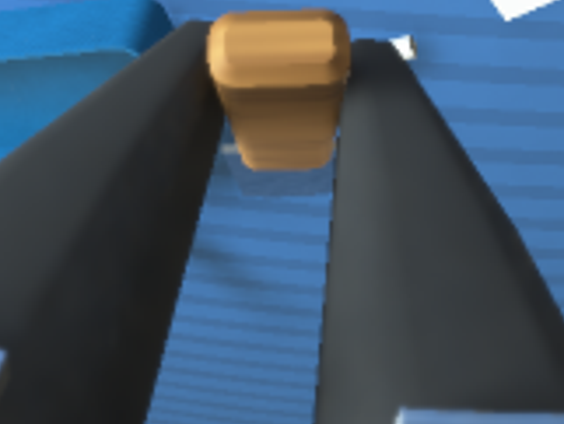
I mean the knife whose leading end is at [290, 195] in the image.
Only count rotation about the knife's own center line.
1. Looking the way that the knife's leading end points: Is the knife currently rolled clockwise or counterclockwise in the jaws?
counterclockwise
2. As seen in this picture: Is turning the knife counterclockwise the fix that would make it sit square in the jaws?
no
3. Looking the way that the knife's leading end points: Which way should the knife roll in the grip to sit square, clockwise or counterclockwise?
clockwise
